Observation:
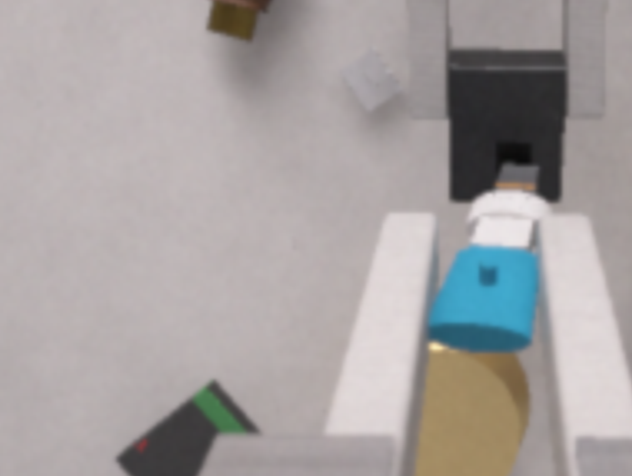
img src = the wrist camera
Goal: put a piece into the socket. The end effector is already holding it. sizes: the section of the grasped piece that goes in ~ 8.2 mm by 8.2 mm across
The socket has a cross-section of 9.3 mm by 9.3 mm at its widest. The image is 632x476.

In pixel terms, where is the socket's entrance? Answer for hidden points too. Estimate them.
(513, 159)
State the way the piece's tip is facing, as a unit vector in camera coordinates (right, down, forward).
[0.13, -0.40, 0.91]
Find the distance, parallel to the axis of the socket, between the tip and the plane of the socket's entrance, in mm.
16 mm
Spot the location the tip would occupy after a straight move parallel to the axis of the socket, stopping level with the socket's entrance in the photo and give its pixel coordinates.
(518, 157)
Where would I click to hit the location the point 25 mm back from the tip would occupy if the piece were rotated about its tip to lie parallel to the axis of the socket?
(524, 227)
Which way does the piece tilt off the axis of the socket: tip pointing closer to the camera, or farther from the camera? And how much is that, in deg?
1 degree farther
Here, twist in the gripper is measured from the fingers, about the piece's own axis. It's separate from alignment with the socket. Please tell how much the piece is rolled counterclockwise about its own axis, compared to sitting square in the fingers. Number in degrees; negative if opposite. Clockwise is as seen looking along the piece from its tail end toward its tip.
0
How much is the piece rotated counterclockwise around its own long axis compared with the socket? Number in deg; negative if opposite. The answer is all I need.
0
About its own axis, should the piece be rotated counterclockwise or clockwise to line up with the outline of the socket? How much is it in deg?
0 degrees
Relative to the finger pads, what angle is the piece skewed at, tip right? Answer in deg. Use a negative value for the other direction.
8
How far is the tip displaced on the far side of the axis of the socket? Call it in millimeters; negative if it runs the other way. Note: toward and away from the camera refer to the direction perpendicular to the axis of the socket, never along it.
-1
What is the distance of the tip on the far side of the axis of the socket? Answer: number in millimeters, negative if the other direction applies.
-1
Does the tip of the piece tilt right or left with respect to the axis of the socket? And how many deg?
8 degrees right
